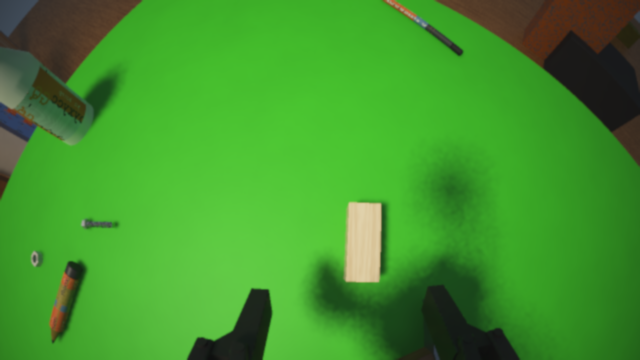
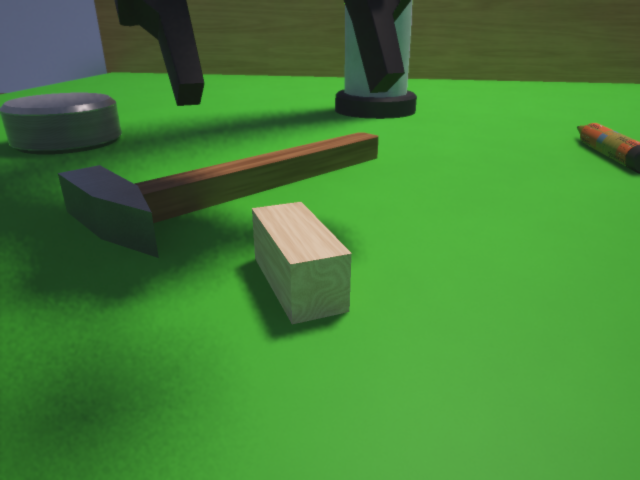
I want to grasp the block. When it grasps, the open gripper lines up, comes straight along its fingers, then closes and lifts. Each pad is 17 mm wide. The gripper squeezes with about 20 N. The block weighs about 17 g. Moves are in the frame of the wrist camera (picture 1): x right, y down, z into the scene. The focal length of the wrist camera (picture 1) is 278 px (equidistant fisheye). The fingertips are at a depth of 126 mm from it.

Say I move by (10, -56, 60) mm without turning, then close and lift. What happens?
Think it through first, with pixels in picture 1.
Open fingertips: (299, 186) and (411, 186)
Their height above the table: 29 mm
Way in: clear.
Between the pads: nothing. They close 2 mm to the side of it.
Answer: The fingers miss it, and close on air.

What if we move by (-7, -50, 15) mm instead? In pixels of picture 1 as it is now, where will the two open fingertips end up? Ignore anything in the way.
(259, 200) and (407, 200)

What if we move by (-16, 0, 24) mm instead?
(251, 283) and (384, 284)

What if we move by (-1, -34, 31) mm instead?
(277, 225) and (408, 224)

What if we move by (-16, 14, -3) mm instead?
(240, 326) and (393, 328)
